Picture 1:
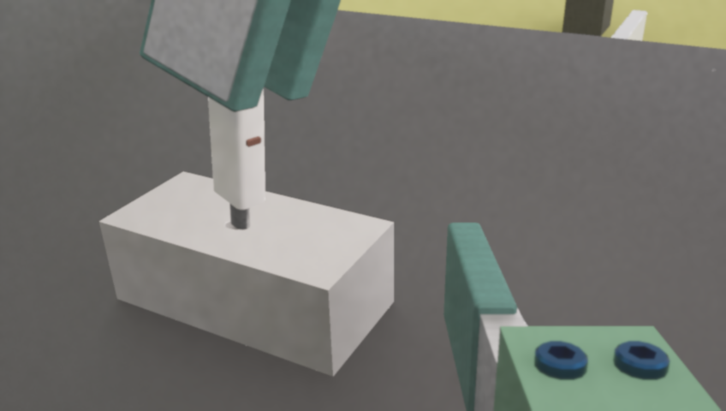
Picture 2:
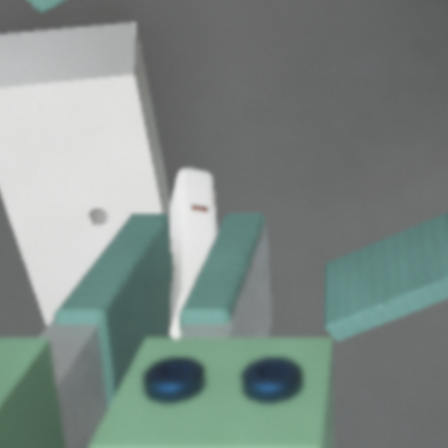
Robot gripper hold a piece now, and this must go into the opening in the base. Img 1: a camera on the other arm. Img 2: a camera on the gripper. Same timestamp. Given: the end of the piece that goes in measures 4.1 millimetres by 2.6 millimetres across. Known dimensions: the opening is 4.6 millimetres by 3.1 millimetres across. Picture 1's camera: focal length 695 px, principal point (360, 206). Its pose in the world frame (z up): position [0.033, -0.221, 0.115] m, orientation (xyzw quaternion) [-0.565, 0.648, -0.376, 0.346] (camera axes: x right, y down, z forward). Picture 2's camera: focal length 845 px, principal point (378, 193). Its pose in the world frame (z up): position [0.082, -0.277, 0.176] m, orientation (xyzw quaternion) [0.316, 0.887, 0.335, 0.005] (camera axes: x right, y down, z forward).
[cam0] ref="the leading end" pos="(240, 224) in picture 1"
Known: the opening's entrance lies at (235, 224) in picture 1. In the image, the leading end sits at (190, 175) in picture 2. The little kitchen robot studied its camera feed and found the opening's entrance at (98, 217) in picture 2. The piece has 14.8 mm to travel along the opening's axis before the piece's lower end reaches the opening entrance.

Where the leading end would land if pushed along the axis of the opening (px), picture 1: (249, 294)

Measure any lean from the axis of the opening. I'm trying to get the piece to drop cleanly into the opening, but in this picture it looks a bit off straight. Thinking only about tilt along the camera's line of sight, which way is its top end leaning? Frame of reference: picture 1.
Toward the camera

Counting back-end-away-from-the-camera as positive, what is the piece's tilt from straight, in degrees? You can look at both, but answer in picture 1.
-4 degrees
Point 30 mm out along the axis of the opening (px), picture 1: (217, 90)
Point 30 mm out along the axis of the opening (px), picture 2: (88, 330)

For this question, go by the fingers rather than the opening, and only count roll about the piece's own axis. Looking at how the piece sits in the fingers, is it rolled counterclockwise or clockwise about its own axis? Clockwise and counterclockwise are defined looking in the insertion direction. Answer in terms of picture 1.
Clockwise

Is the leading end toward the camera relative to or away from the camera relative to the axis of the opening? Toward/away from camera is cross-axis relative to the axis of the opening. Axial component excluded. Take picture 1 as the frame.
Toward

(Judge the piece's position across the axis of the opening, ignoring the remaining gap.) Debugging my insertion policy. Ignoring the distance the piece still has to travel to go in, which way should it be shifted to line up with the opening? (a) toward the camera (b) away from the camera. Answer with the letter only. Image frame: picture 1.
b
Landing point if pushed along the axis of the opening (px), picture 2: (188, 128)

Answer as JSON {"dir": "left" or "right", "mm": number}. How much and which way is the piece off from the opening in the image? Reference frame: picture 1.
{"dir": "right", "mm": 1.0}

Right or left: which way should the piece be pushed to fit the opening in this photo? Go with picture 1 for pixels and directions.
It should be pushed to the left.
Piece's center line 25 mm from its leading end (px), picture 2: (194, 262)

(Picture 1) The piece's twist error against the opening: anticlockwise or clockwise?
The twist error is clockwise.

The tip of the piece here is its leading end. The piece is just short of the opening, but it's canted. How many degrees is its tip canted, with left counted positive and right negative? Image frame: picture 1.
+4°
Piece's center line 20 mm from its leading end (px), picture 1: (236, 116)

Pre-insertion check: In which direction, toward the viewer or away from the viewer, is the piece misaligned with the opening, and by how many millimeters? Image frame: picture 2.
Toward the viewer, 21.1 mm

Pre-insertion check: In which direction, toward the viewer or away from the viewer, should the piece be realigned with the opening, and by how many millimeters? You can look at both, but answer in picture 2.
Away from the viewer, 21.1 mm
